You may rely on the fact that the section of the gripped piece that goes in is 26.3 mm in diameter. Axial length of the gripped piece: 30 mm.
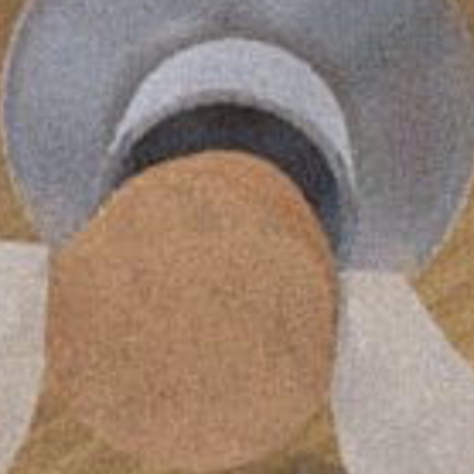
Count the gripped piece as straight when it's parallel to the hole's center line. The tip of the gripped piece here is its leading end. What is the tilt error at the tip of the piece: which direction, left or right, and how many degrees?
Right, 4°
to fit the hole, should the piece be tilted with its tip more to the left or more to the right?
left
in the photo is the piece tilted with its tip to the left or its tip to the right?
right
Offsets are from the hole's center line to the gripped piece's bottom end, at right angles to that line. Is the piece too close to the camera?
No.
